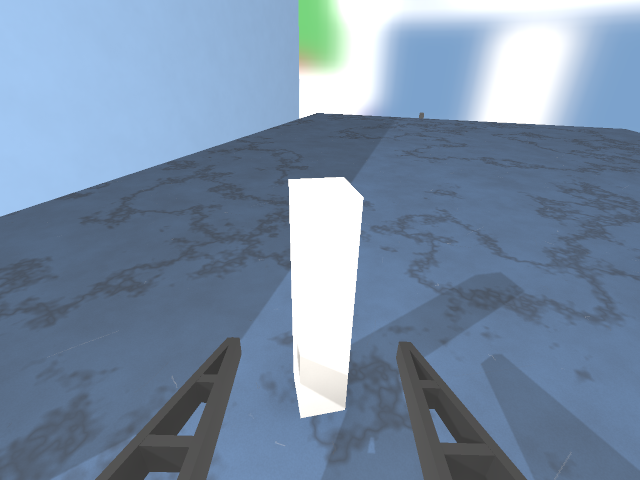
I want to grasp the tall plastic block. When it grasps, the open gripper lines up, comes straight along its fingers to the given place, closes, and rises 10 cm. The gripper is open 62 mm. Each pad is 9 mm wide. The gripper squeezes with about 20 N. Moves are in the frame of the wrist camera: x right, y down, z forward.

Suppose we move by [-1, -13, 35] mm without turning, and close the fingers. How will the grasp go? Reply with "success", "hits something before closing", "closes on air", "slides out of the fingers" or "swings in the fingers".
success

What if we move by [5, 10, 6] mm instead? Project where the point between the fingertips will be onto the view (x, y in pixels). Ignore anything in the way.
[330, 365]

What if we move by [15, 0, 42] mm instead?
[348, 320]
